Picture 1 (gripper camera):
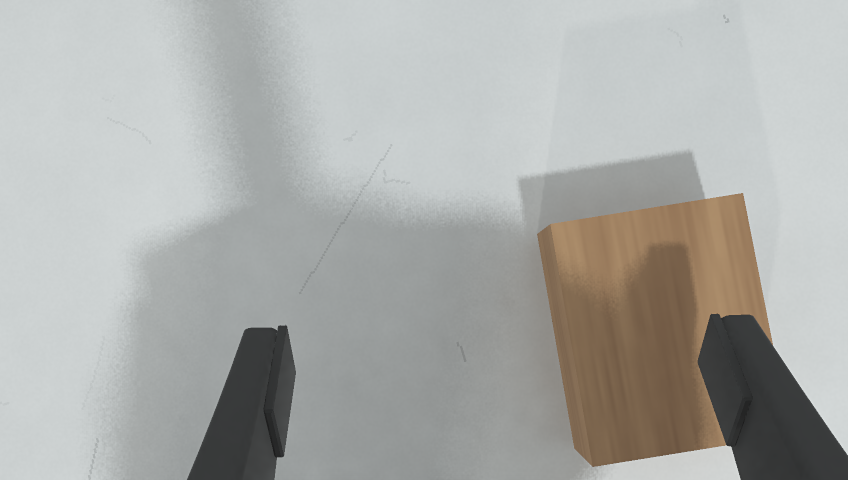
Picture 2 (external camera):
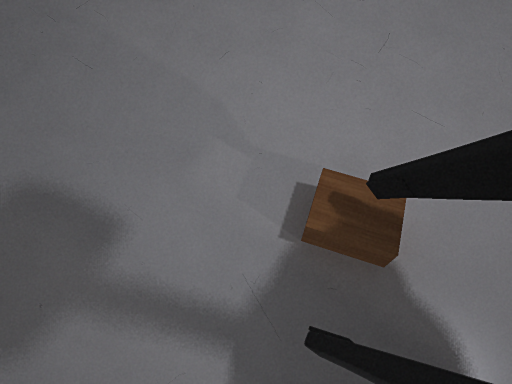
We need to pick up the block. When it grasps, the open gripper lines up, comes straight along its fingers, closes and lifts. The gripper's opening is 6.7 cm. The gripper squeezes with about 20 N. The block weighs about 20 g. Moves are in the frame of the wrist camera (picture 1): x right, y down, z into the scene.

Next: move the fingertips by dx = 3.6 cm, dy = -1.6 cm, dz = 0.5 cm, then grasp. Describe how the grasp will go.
The fingers miss it, and close on air.
